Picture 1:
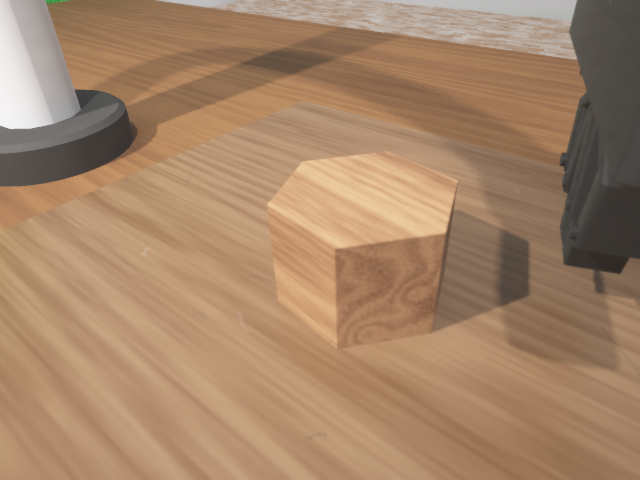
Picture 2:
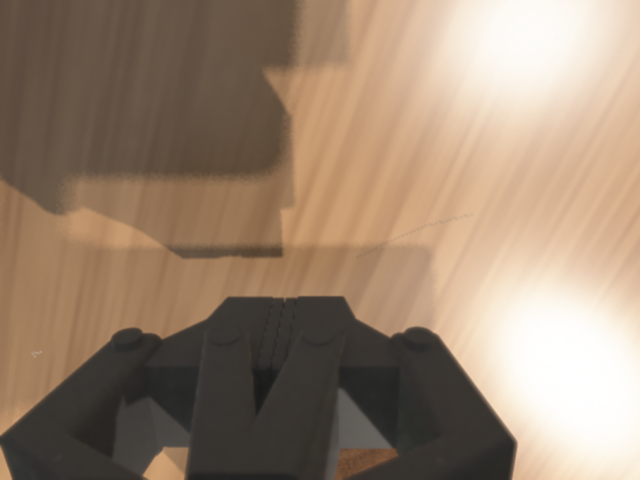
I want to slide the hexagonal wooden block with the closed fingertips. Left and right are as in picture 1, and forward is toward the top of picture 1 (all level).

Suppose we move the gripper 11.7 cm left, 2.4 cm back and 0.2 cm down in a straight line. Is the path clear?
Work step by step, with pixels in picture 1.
Path of the gripper's tip: [588, 247] to [207, 318]
Height above the table: 1.9 cm to 1.7 cm
After 3.7 cm, a finger hits the hexagonal wooden block at [445, 229].
Answer: No
